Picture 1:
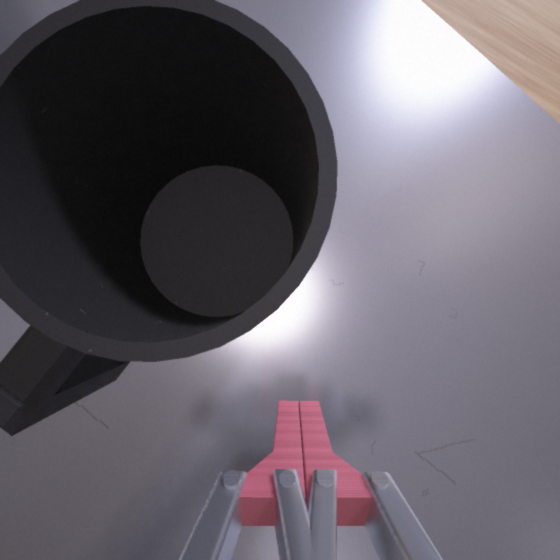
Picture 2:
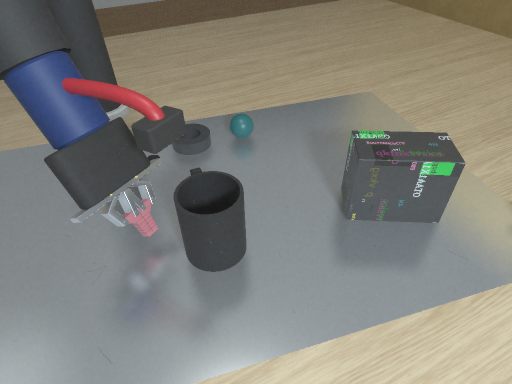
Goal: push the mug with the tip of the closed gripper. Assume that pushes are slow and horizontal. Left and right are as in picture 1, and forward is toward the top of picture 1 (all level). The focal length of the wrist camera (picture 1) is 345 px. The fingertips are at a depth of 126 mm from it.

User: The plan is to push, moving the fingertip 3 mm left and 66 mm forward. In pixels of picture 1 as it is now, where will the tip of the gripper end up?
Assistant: [290, 235]

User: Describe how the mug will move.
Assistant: It slides, and turns counterclockwise by about 15° (seen from above).

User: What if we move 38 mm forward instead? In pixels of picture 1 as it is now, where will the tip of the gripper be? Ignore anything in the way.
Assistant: [297, 308]
